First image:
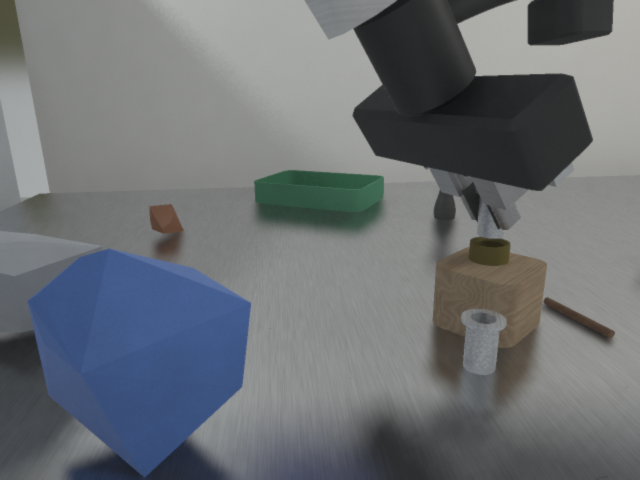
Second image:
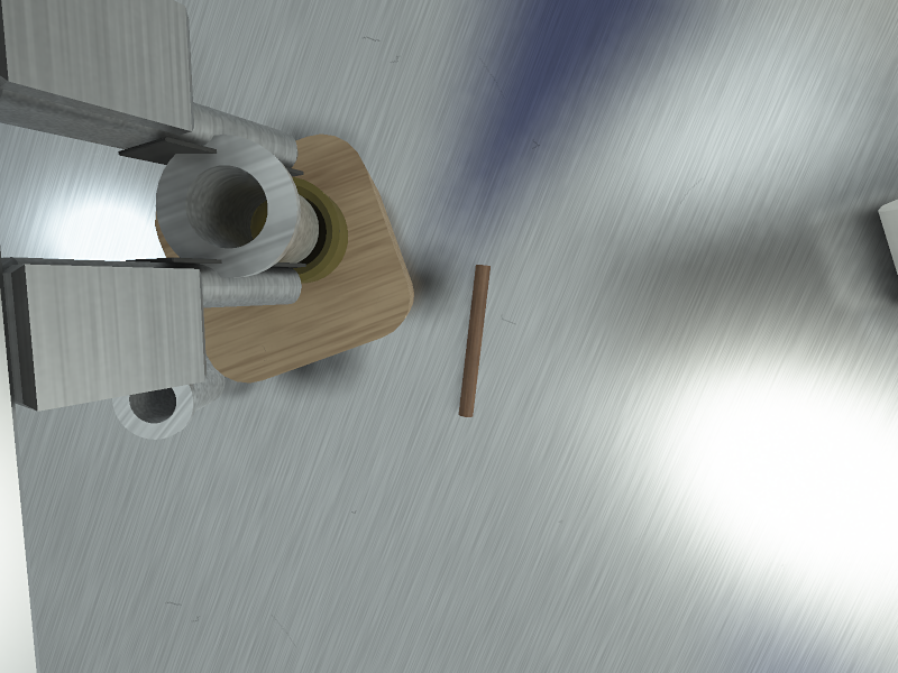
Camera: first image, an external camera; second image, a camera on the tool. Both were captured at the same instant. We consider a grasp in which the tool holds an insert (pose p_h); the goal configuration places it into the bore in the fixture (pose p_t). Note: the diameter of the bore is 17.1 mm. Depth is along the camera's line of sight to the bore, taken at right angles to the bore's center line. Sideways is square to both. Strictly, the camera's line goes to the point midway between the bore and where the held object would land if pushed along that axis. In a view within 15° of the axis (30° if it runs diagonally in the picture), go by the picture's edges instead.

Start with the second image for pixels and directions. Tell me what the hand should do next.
It's lined up and straight, so push it straight in.
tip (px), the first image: (490, 234)
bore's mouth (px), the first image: (490, 242)
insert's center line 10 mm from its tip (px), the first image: (492, 218)
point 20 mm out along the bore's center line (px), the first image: (493, 210)
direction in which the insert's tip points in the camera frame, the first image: [0.01, 0.95, 0.30]
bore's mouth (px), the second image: (287, 230)
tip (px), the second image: (280, 227)
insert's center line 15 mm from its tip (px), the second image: (256, 218)
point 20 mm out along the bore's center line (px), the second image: (255, 218)
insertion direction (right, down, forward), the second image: [-0.03, -0.10, 0.99]
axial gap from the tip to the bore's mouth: 4.8 mm
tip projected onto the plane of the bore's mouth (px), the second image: (287, 230)
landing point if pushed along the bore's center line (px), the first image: (490, 242)

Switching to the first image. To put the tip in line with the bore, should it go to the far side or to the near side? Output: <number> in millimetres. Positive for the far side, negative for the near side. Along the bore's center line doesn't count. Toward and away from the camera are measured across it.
0.0
